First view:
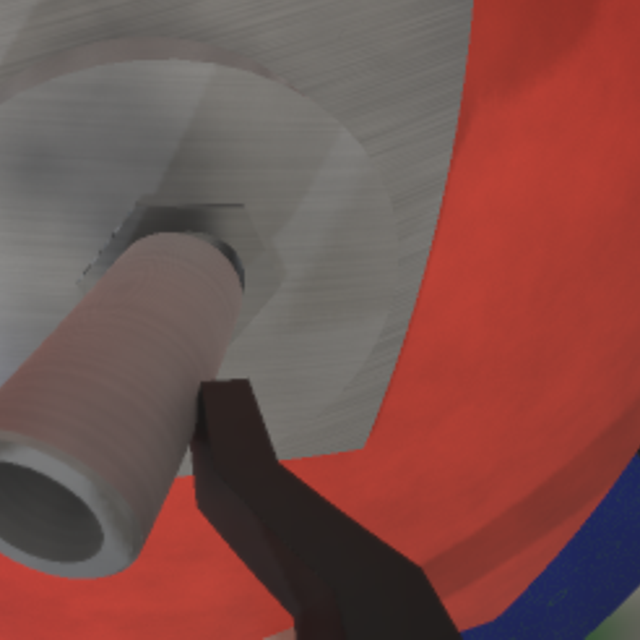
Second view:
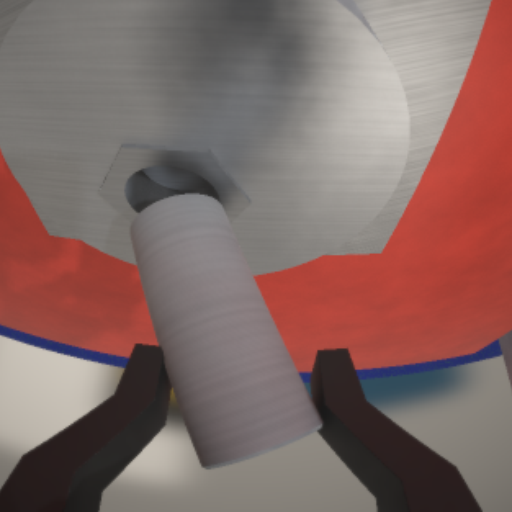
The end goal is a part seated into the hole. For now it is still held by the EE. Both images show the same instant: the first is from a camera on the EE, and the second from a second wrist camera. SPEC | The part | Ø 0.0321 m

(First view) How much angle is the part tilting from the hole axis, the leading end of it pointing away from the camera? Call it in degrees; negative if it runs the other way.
+9.2
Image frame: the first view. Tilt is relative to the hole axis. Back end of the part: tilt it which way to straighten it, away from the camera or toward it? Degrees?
Away from the camera, 9.2°
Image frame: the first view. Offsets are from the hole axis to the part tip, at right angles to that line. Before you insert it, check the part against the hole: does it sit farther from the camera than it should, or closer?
Closer
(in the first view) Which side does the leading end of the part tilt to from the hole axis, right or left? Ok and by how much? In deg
Right, 20.6°
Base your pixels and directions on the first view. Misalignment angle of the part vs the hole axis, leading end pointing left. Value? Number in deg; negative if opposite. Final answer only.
-20.6
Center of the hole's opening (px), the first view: (181, 287)
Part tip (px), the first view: (175, 293)
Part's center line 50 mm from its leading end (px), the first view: (95, 422)
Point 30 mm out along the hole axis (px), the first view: (199, 361)
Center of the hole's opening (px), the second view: (171, 199)
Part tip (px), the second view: (178, 225)
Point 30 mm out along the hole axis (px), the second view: (156, 279)
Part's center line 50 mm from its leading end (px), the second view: (230, 371)
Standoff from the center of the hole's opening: 8.0 mm
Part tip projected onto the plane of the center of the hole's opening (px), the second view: (181, 206)
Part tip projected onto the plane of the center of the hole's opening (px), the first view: (171, 276)
